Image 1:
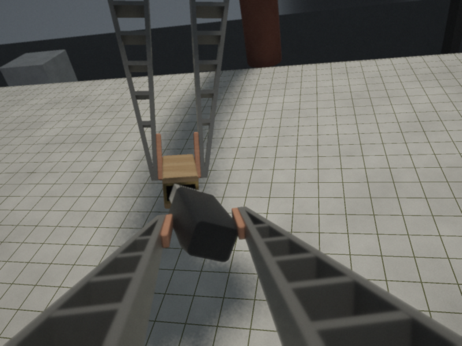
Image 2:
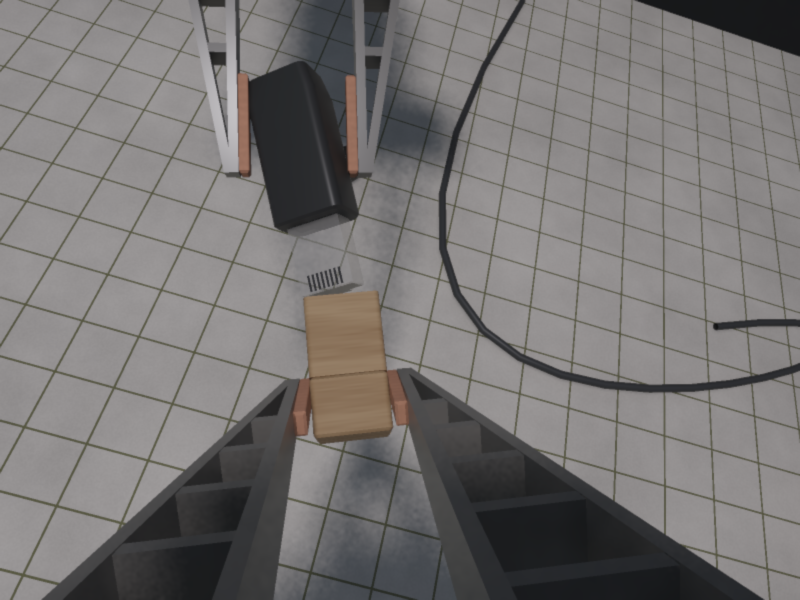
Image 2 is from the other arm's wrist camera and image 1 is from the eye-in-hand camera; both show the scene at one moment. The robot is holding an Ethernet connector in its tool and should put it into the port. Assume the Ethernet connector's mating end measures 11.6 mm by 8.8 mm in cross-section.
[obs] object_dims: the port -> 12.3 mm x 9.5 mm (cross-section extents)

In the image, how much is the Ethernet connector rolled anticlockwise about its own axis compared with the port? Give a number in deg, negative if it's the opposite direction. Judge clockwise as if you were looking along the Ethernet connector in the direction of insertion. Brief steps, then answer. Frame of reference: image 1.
Across its tip, its midline runs from (181, 204) to (188, 184)
Matched to the port, that would run from (185, 204) to (184, 184)
So it's rolled about 23° clockwise
So: -23
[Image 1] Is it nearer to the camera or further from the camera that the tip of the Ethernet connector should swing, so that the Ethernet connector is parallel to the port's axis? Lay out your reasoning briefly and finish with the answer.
Tip at (184, 194)
30 mm back along its center line: (200, 220)
If it were straight, that would be at (189, 232)
The difference has a component of 10.2 px nearer to the camera
At about 2.53 px/mm, that's 10.2 / 2.53 = 4.0 mm
Its back end leans asin(4.0 / 30) = 8° that way, so its tip points further from the camera
So: nearer
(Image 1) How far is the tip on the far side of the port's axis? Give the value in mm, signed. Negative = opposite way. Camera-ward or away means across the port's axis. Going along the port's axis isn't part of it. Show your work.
Image 1: tip at (184, 194), port at (181, 192)
Image 2: tip at (333, 291), port at (341, 304)
Let g be the gap along the axis, d the offset away from image 1's camera, and s the offset to the right in image 1
s ≈ 1.4 mm
In image 1 it looks 0.9 mm out along the axis: 0.43 g + 0.9 d - 0.01 s = 0.9
In image 2 it looks 2.9 mm out along the axis: 0.96 g - 0.29 d + 0.01 s = 2.9
Solving: g = 2.9 mm, d = -0.4 mm
So: -0.4
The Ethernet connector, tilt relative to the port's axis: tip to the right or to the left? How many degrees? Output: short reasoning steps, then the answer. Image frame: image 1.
Tip at (184, 194)
30 mm back along its center line: (200, 220)
If it were straight, that would be at (189, 232)
The difference has a component of 12.1 px to the right
At about 2.95 px/mm, that's 12.1 / 2.95 = 4.1 mm
Its back end leans asin(4.1 / 30) = 8° that way, so its tip points to the left
So: left, 8°
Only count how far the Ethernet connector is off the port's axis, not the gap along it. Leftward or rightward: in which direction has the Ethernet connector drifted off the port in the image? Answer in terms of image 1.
Rightward
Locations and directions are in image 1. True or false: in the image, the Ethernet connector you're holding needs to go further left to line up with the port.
True
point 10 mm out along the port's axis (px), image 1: (182, 203)
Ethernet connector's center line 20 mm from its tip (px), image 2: (313, 200)
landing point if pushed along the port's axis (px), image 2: (334, 304)
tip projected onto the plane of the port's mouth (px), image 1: (184, 191)
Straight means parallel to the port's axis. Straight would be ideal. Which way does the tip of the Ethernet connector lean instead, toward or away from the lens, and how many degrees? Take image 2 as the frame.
Away from the lens, 8°
